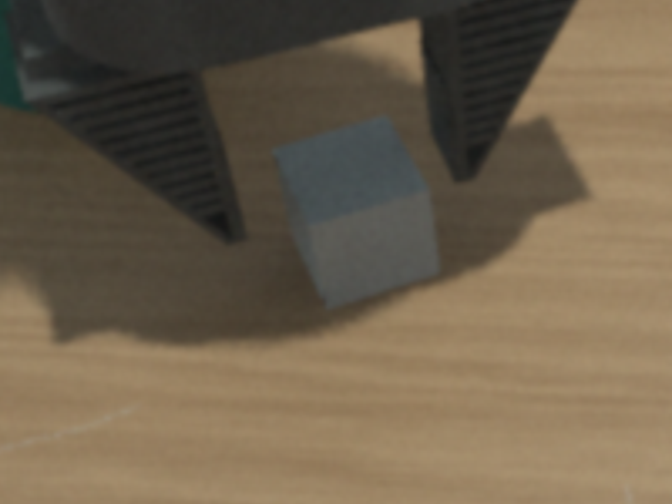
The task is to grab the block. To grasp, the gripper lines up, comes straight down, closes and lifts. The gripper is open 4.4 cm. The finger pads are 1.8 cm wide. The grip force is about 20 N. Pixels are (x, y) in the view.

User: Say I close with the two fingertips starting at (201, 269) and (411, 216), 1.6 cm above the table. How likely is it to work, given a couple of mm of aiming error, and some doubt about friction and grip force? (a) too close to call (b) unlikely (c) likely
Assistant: b
